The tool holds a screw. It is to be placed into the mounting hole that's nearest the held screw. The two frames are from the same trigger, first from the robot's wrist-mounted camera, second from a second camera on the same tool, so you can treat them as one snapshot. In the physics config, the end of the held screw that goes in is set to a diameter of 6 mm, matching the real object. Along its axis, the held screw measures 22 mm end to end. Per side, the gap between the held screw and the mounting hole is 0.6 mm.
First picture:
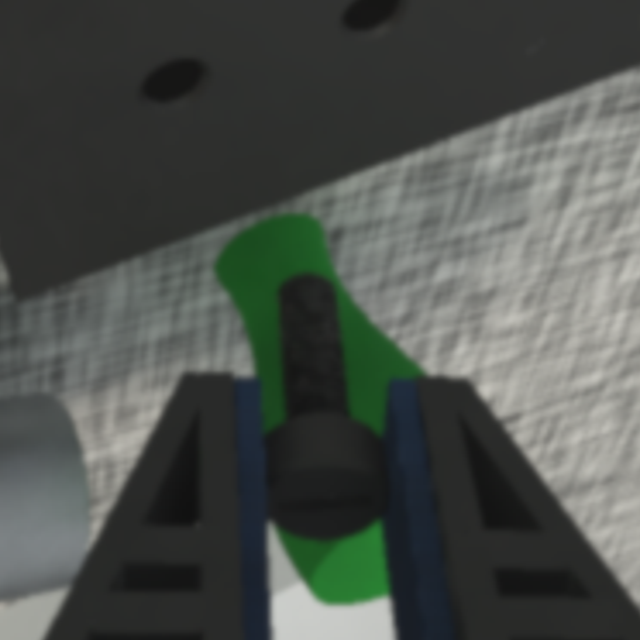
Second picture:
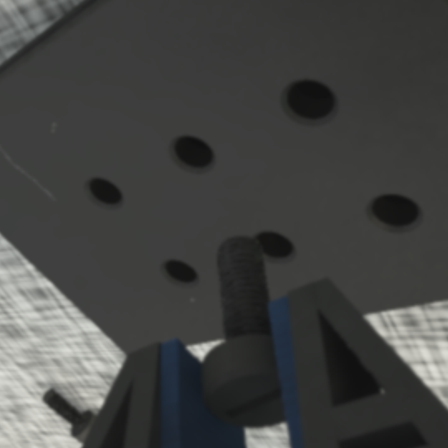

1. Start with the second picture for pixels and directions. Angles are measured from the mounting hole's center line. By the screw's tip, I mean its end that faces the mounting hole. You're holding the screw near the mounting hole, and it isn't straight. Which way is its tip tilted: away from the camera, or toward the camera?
away
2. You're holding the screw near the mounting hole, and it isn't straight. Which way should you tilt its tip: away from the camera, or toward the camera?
toward
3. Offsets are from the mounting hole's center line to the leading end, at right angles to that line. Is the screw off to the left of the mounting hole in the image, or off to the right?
It's off to the left.
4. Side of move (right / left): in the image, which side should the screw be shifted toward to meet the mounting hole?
Right
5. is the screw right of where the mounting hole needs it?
no
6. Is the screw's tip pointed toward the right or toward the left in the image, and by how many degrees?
Toward the left, 20°
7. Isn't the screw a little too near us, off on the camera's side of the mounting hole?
No
